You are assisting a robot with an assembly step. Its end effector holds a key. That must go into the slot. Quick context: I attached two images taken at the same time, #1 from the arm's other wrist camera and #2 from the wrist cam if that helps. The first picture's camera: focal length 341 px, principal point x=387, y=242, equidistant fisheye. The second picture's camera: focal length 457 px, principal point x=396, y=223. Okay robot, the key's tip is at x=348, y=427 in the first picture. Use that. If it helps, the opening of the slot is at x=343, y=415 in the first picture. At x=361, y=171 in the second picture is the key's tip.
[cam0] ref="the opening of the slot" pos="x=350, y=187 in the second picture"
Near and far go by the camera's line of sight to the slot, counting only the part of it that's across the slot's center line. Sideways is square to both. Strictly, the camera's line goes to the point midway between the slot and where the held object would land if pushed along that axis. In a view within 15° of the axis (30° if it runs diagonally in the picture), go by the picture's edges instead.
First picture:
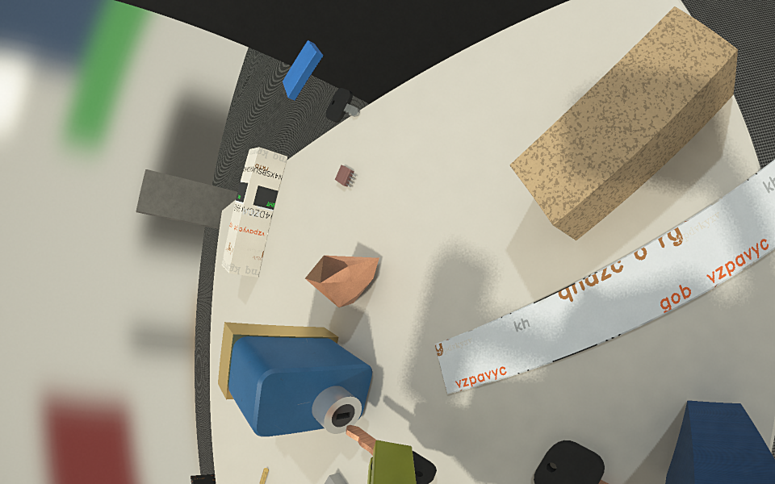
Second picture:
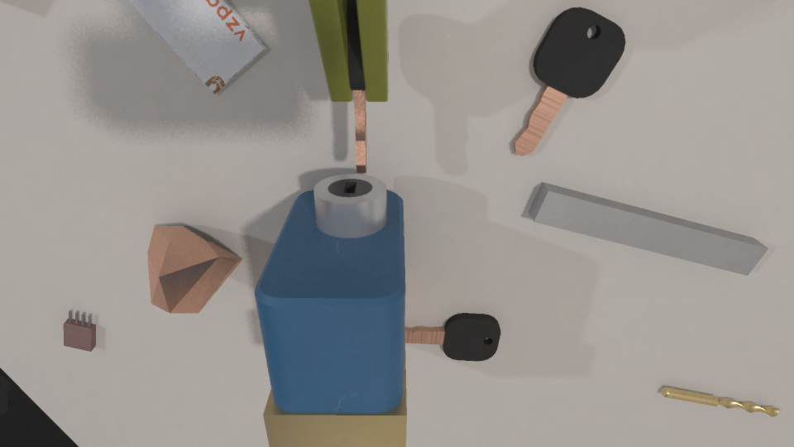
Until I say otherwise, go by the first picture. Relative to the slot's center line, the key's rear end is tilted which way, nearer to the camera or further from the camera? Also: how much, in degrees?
4° further
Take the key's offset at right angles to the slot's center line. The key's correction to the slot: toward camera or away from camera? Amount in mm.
Toward camera, 2.4 mm.
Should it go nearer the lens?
Yes
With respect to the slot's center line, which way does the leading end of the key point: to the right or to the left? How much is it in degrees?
3° left
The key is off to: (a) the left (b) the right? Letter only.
a
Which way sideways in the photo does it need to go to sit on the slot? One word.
right
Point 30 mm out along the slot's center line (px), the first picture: x=384, y=450
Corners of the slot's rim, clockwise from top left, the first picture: x=337, y=414, x=350, y=411, x=349, y=417, x=335, y=419
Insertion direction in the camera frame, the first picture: [-0.65, -0.15, 0.74]
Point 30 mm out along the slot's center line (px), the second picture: x=345, y=85
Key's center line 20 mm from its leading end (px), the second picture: x=360, y=102
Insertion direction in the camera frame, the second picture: [-0.01, 0.88, 0.48]
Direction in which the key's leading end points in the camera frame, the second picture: [-0.01, 0.92, 0.40]
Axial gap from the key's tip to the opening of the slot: 5.2 mm
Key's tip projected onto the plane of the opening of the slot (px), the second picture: x=362, y=187
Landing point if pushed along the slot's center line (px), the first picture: x=341, y=421
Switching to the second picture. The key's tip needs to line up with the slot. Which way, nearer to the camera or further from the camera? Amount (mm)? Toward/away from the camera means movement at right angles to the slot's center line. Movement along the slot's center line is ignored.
0.4 mm further
